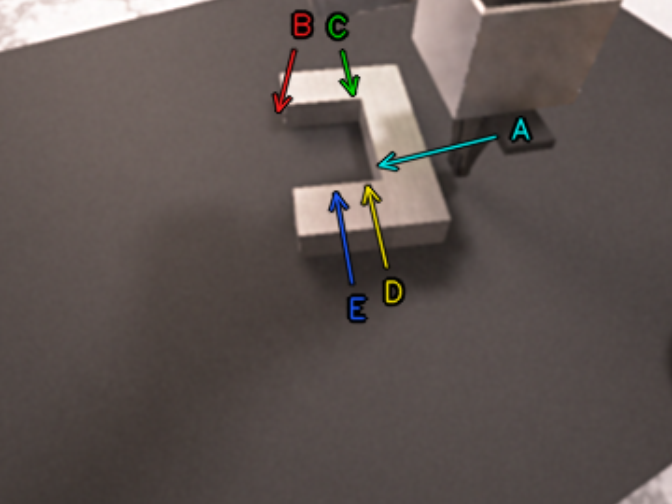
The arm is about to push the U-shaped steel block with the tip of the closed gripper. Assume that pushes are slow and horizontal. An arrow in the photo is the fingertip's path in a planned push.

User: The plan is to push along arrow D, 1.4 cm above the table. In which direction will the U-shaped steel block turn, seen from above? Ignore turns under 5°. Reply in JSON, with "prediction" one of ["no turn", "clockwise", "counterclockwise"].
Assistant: {"prediction": "no turn"}
